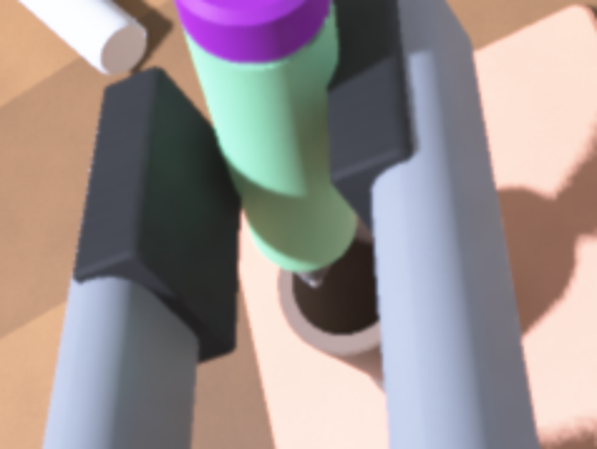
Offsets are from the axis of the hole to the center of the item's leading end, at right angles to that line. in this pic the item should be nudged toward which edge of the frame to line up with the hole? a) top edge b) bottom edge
a
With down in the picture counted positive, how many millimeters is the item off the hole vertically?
4 mm
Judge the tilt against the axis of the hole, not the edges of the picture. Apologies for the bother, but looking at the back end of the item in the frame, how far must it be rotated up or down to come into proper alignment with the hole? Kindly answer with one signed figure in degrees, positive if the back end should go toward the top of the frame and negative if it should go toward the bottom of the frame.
-15°
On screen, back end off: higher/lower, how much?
Higher, 15°
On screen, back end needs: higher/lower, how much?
Lower, 15°
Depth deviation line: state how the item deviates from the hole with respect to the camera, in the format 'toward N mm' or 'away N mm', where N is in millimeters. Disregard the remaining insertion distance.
away 3 mm
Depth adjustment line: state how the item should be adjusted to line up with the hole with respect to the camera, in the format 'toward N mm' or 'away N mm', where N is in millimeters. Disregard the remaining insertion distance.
toward 3 mm
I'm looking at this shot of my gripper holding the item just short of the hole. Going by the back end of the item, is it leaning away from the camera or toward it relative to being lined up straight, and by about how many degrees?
Toward the camera, 18°
